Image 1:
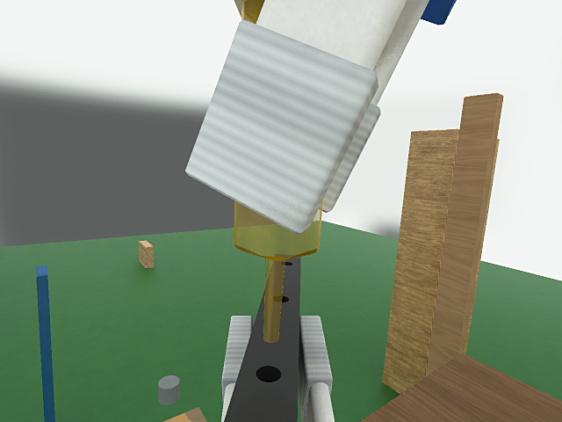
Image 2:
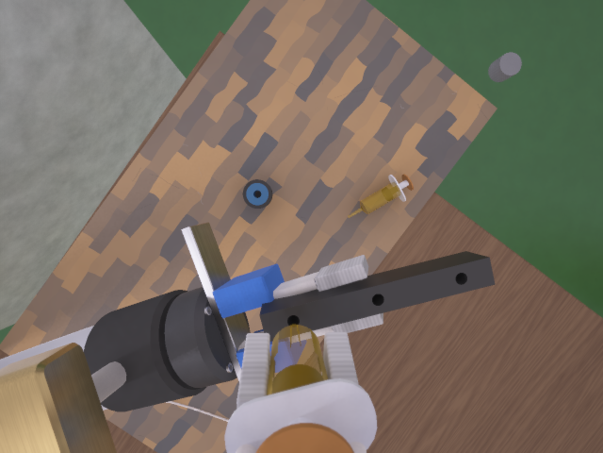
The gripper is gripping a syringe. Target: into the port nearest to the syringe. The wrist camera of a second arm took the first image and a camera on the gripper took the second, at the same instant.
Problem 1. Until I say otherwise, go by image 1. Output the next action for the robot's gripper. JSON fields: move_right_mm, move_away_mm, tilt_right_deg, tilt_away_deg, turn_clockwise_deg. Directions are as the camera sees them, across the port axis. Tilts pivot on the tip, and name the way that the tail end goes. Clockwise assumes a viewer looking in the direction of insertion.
{"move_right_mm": -0.1, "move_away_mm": -0.2, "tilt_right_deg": 0, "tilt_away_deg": 0, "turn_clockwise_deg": 0}
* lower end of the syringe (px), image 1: [270, 338]
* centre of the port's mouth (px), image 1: [268, 373]
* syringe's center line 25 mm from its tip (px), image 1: [276, 232]
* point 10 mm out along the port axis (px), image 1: [270, 334]
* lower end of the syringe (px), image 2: [294, 327]
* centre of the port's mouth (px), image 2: [293, 321]
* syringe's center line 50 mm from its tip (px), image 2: [298, 386]
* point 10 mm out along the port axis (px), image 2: [293, 328]
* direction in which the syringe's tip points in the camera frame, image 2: [-0.05, -0.06, 1.00]
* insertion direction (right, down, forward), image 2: [-0.05, -0.06, 1.00]
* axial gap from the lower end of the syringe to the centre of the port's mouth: 8.8 mm
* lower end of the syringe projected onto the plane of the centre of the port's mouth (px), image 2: [293, 321]
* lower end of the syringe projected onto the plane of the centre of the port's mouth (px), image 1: [269, 373]
